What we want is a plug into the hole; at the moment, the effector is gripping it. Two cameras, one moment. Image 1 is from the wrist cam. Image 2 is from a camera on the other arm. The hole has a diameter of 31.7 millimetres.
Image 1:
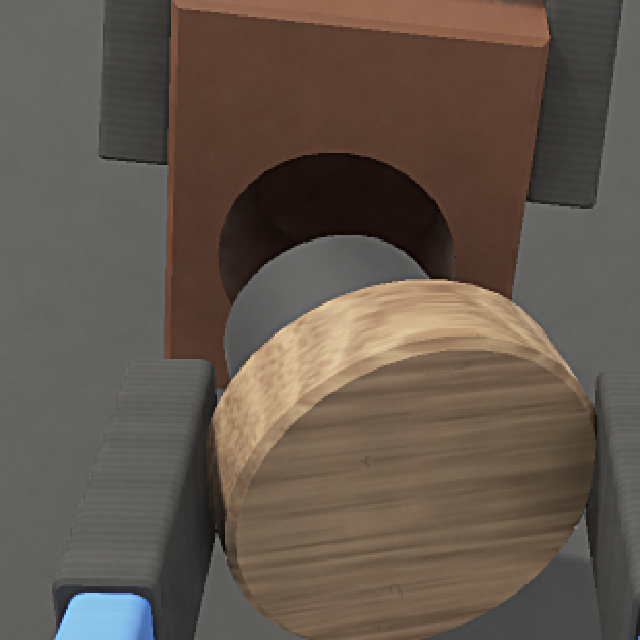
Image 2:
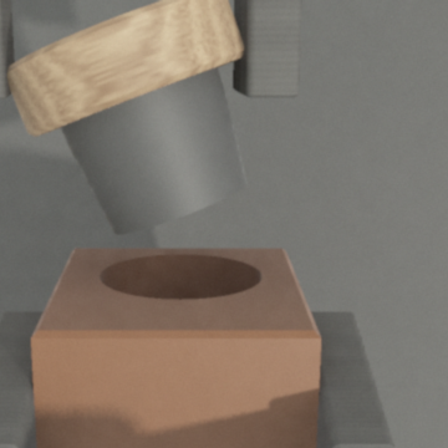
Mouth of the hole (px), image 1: (337,263)
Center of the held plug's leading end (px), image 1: (330,328)
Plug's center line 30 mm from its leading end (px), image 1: (406,475)
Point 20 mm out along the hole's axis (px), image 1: (327,335)
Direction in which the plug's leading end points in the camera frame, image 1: [-0.35, -0.57, 0.75]
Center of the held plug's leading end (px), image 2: (180,208)
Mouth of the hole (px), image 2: (180,275)
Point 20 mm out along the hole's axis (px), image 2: (180,173)
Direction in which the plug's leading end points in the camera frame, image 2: [0.35, 0.91, 0.20]
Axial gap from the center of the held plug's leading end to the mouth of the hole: 13 mm
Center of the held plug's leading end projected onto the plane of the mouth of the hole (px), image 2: (180,270)
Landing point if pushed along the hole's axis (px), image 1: (336,283)
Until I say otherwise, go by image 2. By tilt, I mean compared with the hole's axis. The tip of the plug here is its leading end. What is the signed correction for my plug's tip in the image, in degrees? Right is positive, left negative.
-20°
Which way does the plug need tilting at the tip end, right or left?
Left
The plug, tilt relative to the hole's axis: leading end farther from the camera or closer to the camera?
Closer
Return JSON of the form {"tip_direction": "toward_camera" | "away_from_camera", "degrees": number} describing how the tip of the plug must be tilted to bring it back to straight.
{"tip_direction": "away_from_camera", "degrees": 5}
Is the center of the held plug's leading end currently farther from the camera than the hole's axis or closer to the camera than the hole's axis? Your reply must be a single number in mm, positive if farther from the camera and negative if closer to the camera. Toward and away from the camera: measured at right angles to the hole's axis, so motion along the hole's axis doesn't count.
3
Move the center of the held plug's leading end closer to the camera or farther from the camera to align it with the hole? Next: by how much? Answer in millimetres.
Closer, 3 mm
